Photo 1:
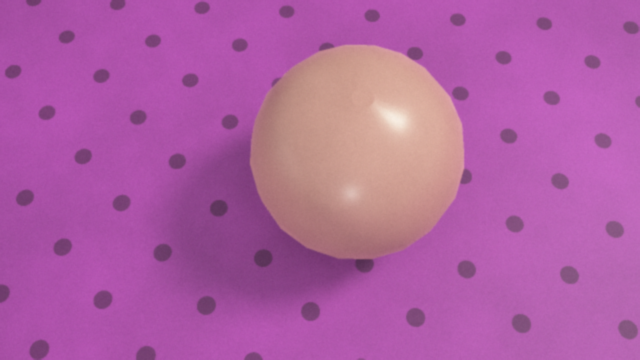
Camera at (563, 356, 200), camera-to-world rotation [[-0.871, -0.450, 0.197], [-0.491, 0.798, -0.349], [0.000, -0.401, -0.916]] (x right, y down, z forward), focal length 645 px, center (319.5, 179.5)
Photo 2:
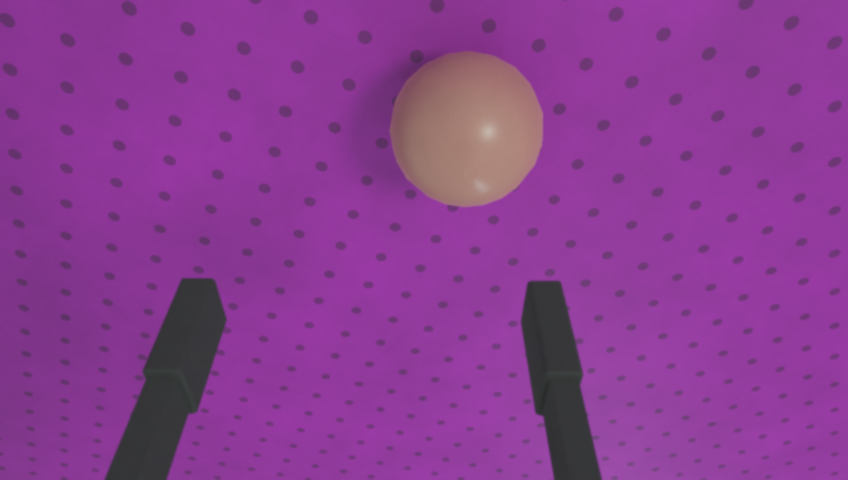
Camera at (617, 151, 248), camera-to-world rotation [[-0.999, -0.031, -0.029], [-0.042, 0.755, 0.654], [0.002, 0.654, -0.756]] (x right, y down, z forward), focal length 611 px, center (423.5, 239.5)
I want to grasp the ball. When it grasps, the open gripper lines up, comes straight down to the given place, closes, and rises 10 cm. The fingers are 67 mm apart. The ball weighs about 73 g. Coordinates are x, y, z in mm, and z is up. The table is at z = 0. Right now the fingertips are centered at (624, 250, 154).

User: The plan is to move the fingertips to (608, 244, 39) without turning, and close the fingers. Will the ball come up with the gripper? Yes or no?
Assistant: No

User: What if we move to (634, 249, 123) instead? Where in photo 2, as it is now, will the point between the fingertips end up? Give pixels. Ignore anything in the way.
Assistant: (340, 209)

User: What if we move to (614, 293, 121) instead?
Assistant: (412, 320)
